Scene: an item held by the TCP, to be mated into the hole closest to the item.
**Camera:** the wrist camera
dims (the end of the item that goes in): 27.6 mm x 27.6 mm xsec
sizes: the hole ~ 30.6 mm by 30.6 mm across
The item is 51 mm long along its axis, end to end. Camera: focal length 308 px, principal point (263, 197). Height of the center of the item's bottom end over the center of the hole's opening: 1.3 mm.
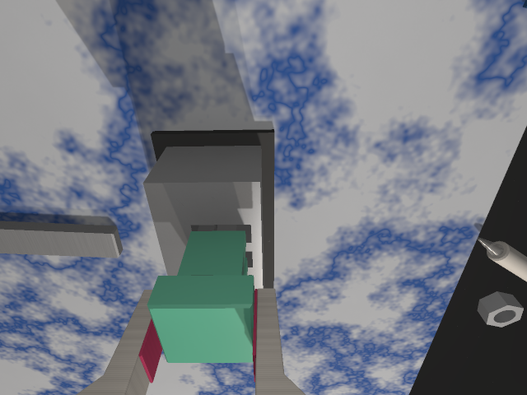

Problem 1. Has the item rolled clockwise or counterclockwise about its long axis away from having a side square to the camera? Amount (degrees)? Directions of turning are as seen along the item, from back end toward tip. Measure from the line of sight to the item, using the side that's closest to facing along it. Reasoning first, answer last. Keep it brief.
Across its tip, its midline runs from (197, 249) to (244, 249)
Square to the camera, that would run from (196, 246) to (244, 253)
So it's rolled about 13° counterclockwise
Answer: counterclockwise, 13°
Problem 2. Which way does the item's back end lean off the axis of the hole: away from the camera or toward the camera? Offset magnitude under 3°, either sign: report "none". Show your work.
Tip at (220, 249)
50 mm back along its center line: (205, 336)
If it were straight, that would be at (205, 336)
The difference has a component of 0.2 px away from the camera
At about 1.47 px/mm, that's 0.2 / 1.47 = 0.1 mm
Its back end leans asin(0.1 / 50) = 0° that way
Answer: none
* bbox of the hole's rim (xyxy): [192, 224, 252, 267]
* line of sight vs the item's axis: 44°
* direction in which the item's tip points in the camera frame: [0.01, -0.55, 0.83]
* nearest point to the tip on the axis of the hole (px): (223, 248)
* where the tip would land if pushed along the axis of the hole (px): (221, 248)
